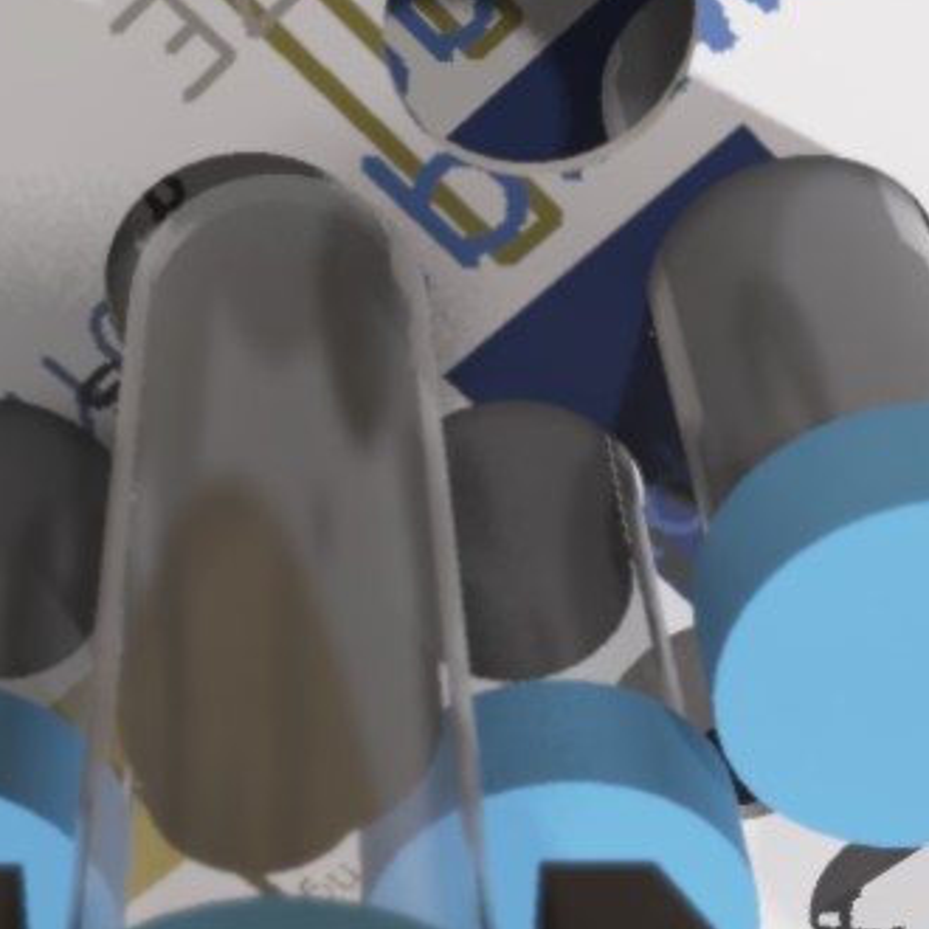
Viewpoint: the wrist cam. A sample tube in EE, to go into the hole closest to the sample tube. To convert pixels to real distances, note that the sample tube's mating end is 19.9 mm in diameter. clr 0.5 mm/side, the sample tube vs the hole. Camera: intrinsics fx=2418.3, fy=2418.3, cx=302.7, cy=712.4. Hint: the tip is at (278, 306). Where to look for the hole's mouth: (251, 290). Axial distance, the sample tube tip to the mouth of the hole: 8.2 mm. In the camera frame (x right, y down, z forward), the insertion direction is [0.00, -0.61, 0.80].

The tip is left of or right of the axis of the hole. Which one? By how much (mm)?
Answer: 2 mm right
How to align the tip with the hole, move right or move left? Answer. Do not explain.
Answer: left
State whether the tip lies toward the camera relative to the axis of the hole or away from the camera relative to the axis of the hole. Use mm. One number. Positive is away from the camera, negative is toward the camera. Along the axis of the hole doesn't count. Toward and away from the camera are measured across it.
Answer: -3
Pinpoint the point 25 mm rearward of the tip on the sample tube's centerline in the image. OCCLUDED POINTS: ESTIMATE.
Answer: (279, 505)
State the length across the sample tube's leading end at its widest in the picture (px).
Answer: 267
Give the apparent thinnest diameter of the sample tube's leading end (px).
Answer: 239
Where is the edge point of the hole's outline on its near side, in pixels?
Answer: (254, 152)
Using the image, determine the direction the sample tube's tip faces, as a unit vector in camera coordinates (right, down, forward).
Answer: [-0.01, -0.60, 0.80]
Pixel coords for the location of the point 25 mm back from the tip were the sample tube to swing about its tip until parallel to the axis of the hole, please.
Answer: (276, 507)
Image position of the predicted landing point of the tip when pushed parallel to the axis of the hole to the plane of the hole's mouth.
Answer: (279, 250)
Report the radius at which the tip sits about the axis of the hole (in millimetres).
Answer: 4
